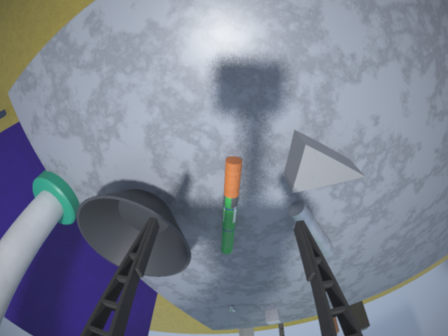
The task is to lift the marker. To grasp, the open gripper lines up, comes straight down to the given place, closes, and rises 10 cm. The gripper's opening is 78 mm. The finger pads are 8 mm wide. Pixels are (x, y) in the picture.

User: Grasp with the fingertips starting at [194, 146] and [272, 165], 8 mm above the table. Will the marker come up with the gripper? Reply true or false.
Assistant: false
